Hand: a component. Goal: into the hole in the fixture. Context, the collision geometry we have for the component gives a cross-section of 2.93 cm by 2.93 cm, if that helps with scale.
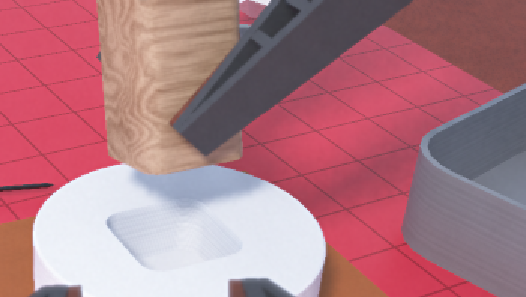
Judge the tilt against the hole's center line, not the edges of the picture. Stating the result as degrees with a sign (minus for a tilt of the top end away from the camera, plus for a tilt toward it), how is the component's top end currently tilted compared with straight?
-12°

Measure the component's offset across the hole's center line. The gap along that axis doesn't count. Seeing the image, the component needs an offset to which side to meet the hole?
The right

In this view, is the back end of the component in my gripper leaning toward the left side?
Yes

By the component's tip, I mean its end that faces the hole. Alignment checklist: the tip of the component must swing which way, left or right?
left

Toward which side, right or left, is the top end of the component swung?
left

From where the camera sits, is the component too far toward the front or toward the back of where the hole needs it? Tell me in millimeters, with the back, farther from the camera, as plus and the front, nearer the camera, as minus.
+6.7 mm
